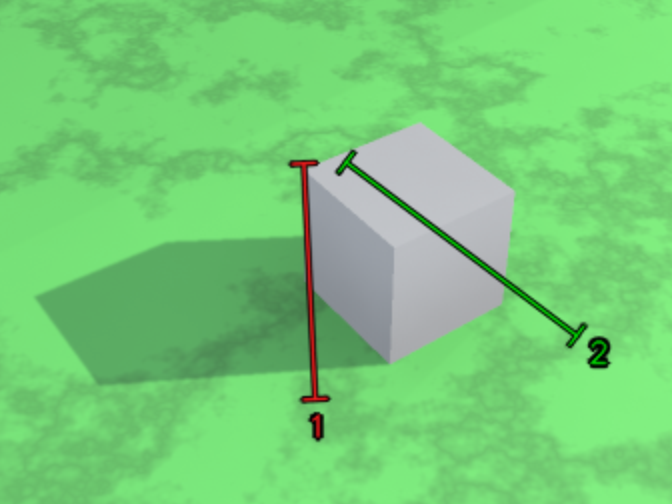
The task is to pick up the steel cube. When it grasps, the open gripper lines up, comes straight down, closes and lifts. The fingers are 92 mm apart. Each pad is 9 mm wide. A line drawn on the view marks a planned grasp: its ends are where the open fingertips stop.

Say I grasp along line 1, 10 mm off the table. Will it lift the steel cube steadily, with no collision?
No.
